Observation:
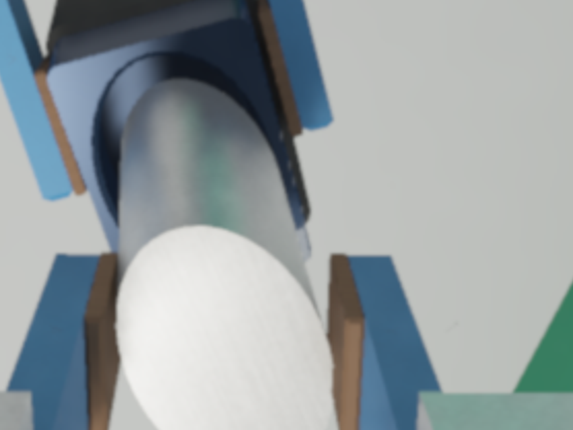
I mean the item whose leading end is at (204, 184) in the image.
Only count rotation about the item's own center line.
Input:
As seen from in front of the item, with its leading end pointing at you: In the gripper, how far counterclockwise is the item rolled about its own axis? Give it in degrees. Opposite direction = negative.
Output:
-22

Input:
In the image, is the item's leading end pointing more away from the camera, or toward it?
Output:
away
